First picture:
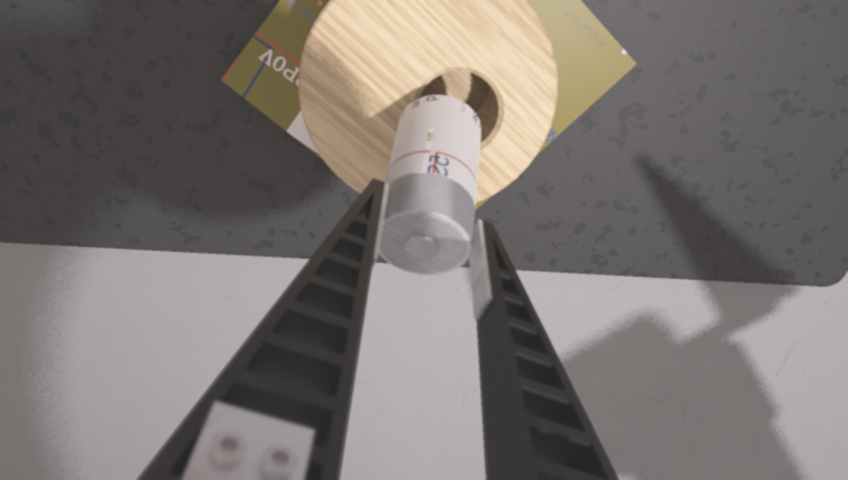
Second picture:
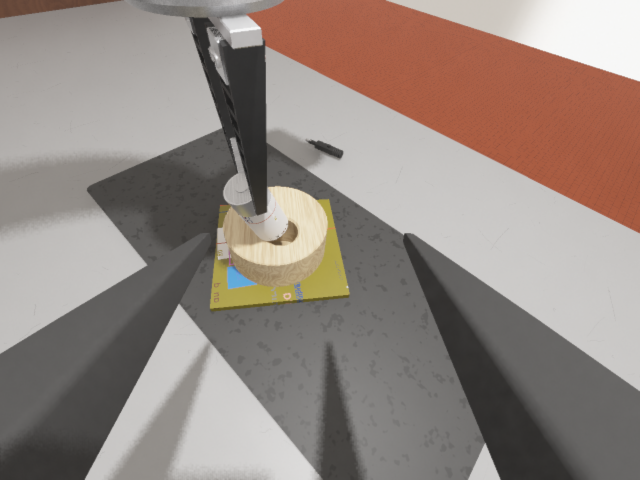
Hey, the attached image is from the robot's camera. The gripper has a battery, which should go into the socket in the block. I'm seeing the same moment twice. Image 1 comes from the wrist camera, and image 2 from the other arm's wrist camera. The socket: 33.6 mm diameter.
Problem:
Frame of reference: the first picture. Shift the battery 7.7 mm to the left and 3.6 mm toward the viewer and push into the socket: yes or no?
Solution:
No. That move goes the wrong way. Tilt the battery's rear end 9° to the right and 17° toward the viewer, pivoting on its tip. Move the battery 7.7 mm to the right and 3.6 mm toward the viewer. Then slide it straight in.
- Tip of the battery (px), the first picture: (439, 128)
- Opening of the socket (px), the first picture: (457, 113)
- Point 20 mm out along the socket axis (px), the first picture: (460, 131)
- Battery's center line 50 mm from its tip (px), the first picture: (425, 221)
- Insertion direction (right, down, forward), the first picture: [-0.01, -0.52, 0.86]
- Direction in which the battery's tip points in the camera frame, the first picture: [0.11, -0.75, 0.65]
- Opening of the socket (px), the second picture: (280, 230)
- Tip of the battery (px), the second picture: (271, 225)
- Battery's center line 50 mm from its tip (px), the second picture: (248, 195)
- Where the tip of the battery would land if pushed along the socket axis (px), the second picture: (272, 229)
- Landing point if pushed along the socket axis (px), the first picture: (439, 124)
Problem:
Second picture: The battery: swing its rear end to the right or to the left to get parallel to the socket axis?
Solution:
Right
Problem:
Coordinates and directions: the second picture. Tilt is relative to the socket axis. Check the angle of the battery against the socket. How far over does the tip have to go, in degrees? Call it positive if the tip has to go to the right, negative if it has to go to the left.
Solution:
-18°
